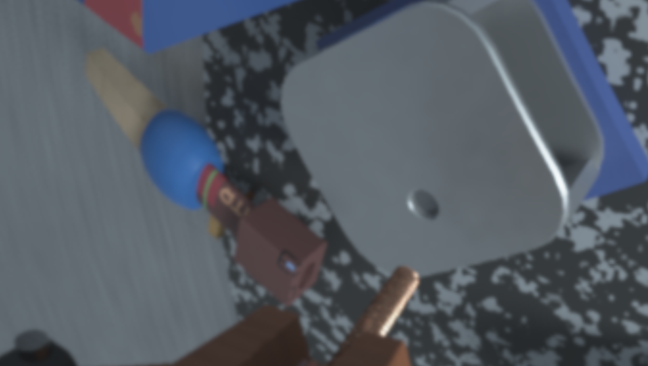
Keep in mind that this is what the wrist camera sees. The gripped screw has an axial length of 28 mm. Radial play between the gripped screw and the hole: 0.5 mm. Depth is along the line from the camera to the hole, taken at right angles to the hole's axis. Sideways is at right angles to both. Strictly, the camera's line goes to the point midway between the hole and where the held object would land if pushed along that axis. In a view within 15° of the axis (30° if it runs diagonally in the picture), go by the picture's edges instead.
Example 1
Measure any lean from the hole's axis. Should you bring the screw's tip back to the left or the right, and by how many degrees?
The right, 4.4°
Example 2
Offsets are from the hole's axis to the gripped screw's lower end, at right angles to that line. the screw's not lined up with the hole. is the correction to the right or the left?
to the left
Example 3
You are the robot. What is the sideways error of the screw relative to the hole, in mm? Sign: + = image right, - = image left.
+5 mm
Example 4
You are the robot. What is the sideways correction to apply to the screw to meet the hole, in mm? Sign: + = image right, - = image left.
-5 mm
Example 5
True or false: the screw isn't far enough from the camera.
False
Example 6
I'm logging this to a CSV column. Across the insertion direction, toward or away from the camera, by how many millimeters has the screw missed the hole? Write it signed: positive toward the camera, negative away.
-3
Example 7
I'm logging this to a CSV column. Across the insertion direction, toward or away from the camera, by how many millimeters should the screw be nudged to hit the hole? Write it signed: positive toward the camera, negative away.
3
